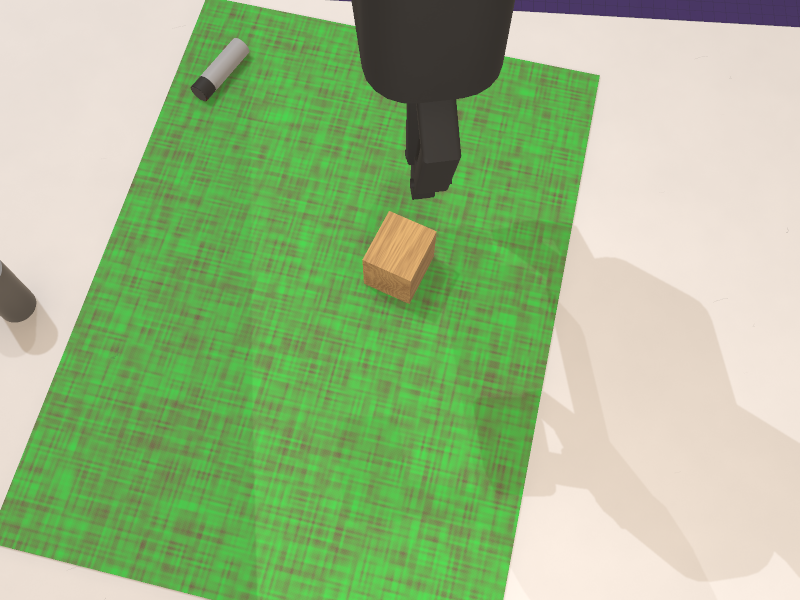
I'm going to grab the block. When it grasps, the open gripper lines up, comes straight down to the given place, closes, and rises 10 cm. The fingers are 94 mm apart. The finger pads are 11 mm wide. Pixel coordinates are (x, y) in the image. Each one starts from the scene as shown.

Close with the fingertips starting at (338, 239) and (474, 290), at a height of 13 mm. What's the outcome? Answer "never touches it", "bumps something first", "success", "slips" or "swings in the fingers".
success

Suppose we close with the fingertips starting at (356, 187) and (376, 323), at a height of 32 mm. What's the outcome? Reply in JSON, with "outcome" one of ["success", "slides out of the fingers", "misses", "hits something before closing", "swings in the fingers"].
{"outcome": "slides out of the fingers"}

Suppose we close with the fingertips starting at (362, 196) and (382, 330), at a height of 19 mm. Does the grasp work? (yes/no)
no

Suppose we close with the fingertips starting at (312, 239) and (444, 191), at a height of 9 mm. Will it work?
No

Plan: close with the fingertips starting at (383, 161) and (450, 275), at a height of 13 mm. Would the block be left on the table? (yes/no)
yes

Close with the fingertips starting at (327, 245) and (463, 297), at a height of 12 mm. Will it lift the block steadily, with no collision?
Yes.
